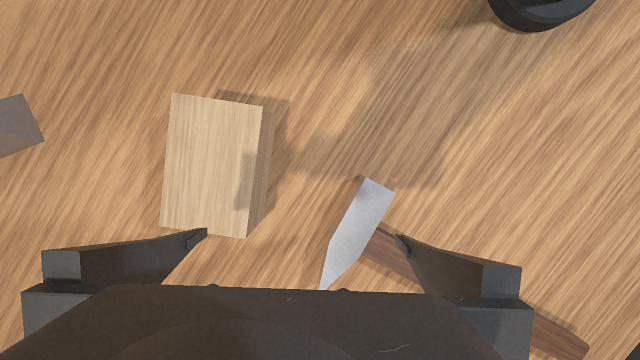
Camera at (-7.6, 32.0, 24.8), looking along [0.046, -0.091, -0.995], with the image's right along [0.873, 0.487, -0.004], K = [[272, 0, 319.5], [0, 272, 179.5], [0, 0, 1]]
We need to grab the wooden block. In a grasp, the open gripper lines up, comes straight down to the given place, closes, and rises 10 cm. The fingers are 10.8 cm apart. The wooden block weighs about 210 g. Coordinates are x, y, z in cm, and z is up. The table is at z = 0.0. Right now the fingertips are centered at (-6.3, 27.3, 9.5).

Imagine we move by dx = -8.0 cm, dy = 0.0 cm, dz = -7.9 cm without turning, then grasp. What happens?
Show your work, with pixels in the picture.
Open fingertips: (163, 159) and (289, 164)
Their height above the table: 1.5 cm
Way in: clear.
The fingers overlap it by 4.3 cm from their tips.
Width at the pads: 6.3 cm
Once gripped, the pads press on it about 5° from head-on.
Weight: about 210 g
Center of mass: (224, 165), 0.2 cm horizontally from the middle of where it's gripped
The pads can hold that.
Answer: It's held firmly, and lifts cleanly.

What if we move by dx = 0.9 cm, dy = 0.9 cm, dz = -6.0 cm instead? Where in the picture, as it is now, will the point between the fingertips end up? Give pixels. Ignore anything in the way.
(321, 208)

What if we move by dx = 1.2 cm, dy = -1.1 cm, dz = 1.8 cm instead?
(308, 274)

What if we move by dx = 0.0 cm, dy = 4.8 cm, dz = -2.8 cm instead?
(339, 160)

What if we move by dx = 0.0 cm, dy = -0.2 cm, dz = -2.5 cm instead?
(302, 226)

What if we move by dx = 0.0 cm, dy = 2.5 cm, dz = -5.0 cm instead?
(321, 186)

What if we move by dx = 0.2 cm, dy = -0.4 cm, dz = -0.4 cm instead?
(300, 240)

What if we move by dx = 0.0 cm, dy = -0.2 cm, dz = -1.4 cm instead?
(300, 231)

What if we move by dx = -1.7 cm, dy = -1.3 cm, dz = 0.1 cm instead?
(264, 241)
